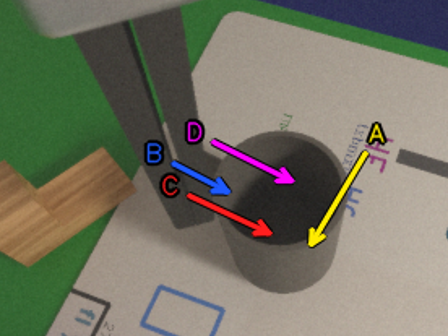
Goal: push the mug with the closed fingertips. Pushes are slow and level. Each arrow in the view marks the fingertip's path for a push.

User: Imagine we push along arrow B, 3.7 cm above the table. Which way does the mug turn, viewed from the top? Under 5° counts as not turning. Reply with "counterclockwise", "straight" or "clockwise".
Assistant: straight
